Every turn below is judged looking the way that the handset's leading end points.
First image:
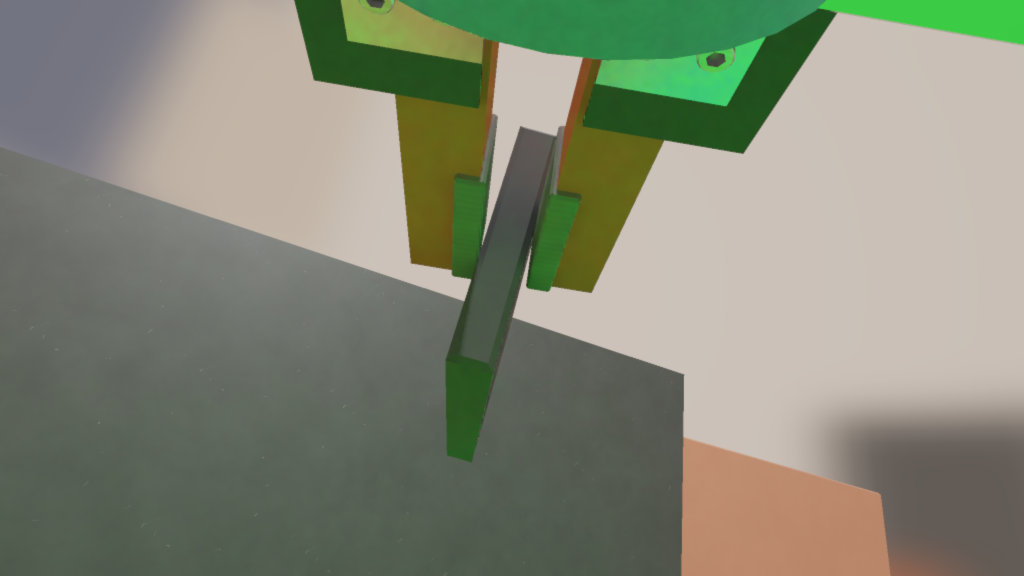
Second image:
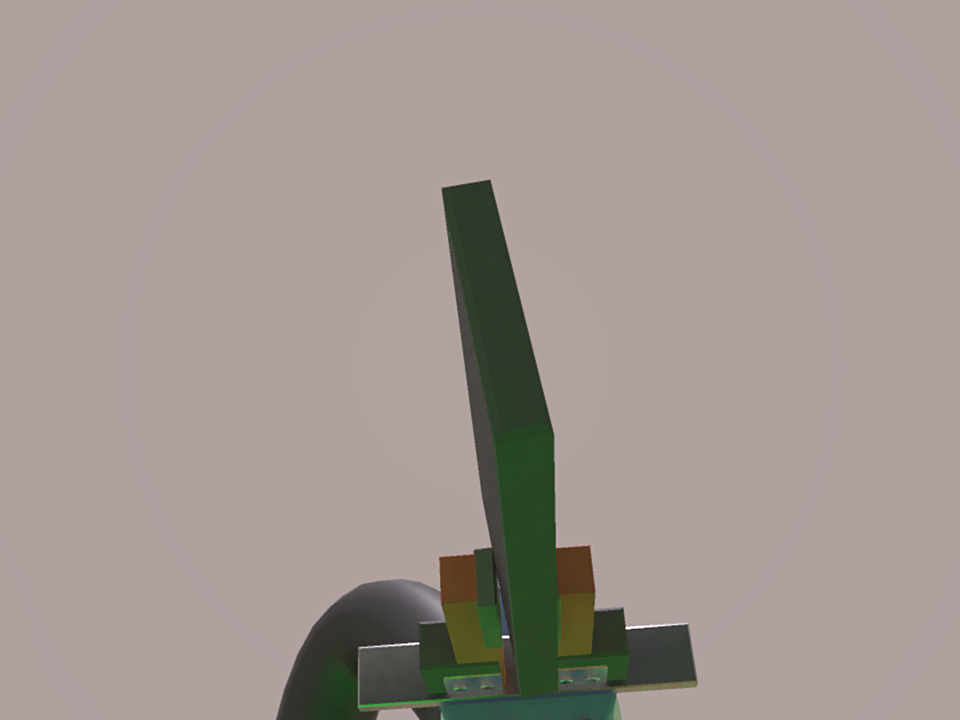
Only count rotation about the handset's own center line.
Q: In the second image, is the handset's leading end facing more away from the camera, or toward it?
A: Toward
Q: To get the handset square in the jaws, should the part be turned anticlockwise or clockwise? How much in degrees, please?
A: 7° anticlockwise
